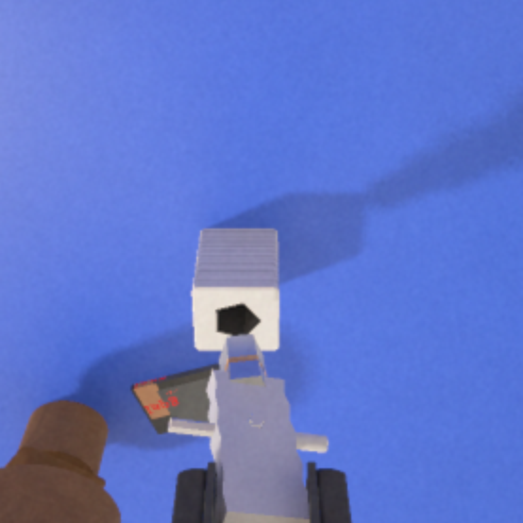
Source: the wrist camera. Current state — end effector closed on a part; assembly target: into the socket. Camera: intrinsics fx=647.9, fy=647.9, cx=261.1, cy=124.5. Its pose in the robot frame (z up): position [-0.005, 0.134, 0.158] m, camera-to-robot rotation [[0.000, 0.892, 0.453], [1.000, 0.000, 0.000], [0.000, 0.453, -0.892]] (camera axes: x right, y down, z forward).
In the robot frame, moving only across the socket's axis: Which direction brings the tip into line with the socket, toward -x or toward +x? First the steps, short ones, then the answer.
Move to the right ≈ -1.4 mm, along [0.05, 1.00, 0.00]
Move away from the viewer ≈ 3.0 mm, along [1.00, -0.05, 0.00]
x: -1.4 × 0.05 + 3.0 × 1.0 = 2.9 mm
Answer: +x
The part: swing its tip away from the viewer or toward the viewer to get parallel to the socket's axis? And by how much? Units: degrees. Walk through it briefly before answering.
If it were straight, the part would be seen about 46° from end-on
It's seen about 39° from end-on
Its rear end leans 46 - 39 = 7° toward the viewer, so its tip points away from the viewer
Answer: 7 deg toward
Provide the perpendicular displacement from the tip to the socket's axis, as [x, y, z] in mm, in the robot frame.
[3.0, -1.5, 0.0]
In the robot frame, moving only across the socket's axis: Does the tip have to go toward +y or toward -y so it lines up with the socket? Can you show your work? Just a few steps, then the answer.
Move to the right ≈ -1.4 mm, along [0.05, 1.00, 0.00]
Move away from the viewer ≈ 3.0 mm, along [1.00, -0.05, 0.00]
y: -1.4 × 1.0 + 3.0 × -0.05 = -1.5 mm
Answer: -y
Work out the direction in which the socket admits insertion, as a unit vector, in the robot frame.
[0.00, 0.00, -1.00]
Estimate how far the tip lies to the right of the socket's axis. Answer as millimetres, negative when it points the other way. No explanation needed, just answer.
+1.4
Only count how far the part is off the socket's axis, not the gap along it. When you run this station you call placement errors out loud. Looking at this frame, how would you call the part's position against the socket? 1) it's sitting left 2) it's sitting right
2
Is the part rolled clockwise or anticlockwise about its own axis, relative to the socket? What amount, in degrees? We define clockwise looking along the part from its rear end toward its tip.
16 deg clockwise
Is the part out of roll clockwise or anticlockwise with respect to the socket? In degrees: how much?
16 deg clockwise
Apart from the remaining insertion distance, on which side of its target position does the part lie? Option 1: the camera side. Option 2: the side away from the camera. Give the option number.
1
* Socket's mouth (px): (236, 320)
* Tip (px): (240, 350)
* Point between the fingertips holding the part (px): (261, 484)
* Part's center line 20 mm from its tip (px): (249, 410)
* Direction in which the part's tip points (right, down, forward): [-0.12, -0.34, 0.93]
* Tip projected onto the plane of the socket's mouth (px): (242, 312)
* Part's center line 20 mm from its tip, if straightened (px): (237, 419)
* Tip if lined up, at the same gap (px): (234, 358)
